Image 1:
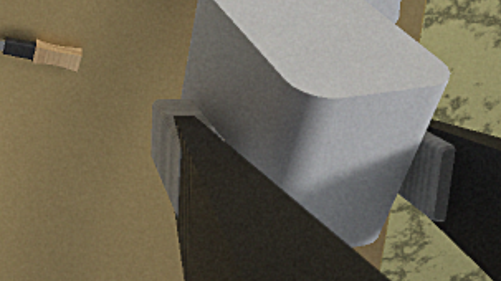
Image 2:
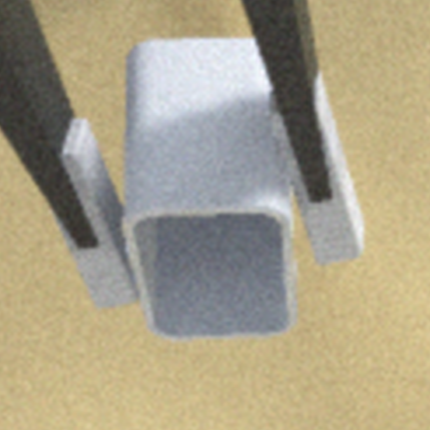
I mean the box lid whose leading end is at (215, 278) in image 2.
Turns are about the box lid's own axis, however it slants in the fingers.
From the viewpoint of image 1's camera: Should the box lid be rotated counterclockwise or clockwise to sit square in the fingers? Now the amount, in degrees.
Clockwise, 14°
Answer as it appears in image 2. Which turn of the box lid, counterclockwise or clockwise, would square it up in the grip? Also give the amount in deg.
Counterclockwise, 14°
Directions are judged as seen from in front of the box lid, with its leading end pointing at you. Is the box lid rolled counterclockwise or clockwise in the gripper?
Clockwise
